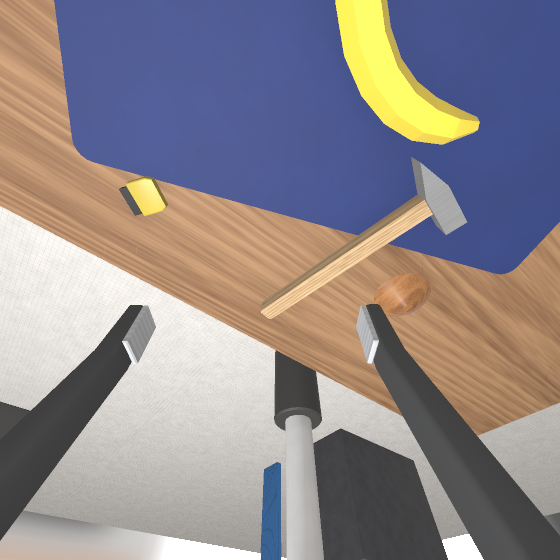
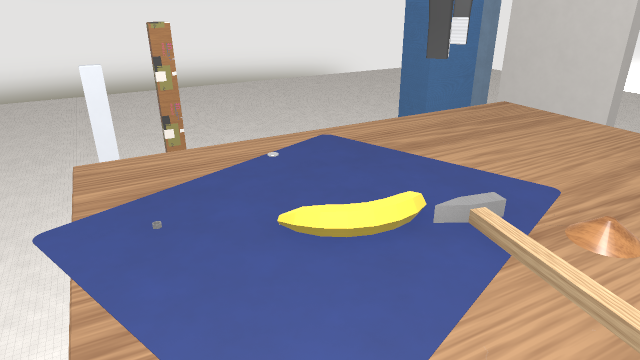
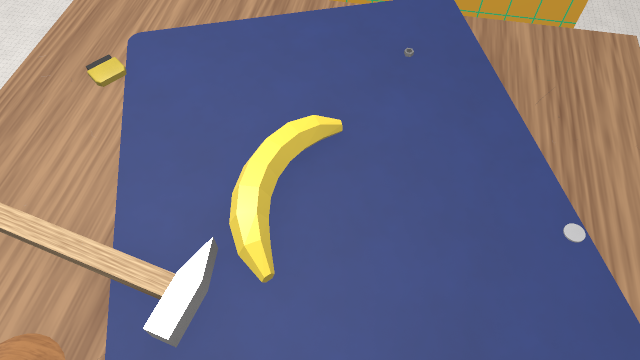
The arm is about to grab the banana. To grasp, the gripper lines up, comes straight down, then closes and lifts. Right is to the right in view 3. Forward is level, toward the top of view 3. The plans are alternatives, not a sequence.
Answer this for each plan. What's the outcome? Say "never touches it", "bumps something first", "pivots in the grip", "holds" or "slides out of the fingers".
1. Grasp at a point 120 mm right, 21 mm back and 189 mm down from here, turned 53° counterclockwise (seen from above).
slides out of the fingers
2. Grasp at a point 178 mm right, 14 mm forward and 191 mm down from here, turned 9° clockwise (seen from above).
slides out of the fingers
